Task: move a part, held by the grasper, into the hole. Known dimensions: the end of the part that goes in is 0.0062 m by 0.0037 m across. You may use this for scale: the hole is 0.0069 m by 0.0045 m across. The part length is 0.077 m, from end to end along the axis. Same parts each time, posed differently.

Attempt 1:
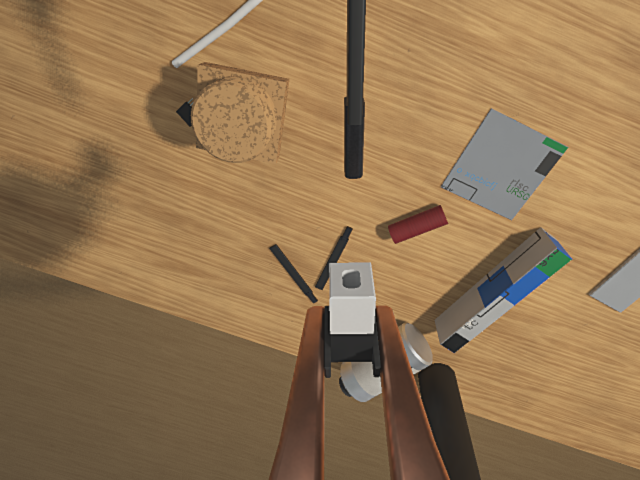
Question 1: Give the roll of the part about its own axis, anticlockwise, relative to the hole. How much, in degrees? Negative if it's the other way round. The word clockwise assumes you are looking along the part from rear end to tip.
0
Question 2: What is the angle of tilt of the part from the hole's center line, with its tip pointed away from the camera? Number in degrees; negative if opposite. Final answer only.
0
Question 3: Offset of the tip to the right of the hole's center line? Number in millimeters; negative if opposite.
0.0
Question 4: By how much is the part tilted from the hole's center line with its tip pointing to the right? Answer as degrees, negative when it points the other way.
0

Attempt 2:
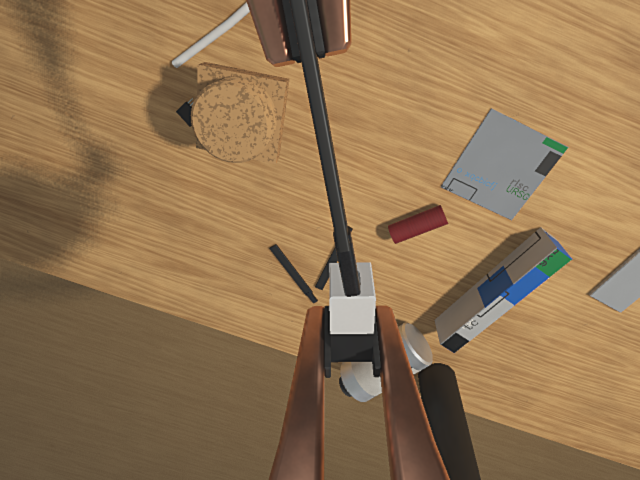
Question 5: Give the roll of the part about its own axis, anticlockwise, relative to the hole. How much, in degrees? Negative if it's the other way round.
0
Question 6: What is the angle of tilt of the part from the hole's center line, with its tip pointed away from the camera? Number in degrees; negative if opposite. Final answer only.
-13
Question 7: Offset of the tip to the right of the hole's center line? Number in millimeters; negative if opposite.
0.4
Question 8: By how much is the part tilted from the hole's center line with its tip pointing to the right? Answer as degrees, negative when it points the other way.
10
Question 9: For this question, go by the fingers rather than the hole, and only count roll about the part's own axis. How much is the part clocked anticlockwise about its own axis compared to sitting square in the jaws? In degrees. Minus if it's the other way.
0
